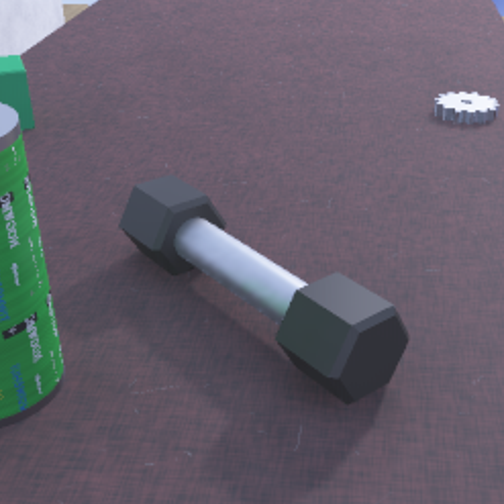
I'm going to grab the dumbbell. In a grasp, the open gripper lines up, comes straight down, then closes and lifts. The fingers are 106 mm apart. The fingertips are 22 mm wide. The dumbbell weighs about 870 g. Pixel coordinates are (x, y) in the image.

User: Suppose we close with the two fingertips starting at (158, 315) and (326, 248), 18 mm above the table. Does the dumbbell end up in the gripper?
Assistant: Yes.
